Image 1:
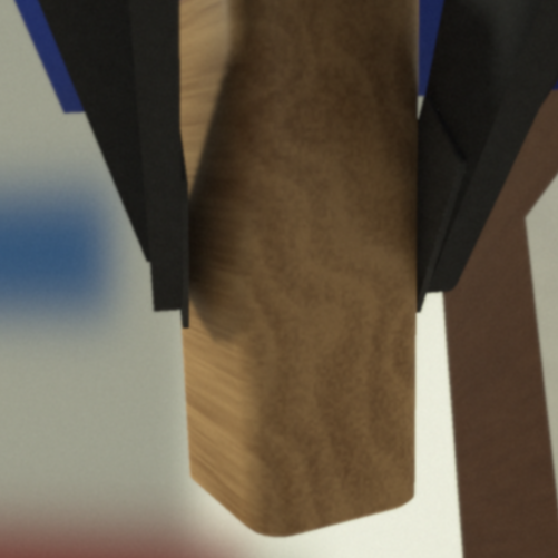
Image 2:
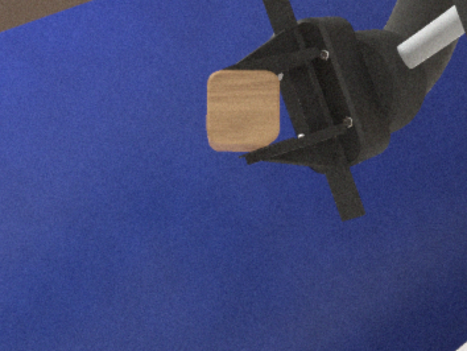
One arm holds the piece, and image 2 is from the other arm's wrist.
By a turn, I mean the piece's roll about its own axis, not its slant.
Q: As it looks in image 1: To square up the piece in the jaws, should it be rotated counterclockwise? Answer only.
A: no
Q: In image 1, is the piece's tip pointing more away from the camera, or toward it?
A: away
